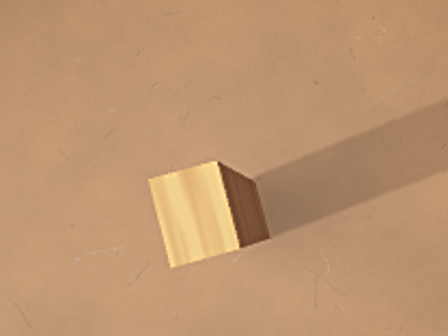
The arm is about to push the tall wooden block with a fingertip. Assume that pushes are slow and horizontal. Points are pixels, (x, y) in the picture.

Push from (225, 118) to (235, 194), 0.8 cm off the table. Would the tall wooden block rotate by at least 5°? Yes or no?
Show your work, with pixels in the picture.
In the picture, it goes mostly down.
The center of mass is at (222, 215). Projected to the push's height, it's at (238, 216).
The push's line passes through the center of mass.
Pushing down, through the center of mass, slides it with almost no turn.
Answer: No
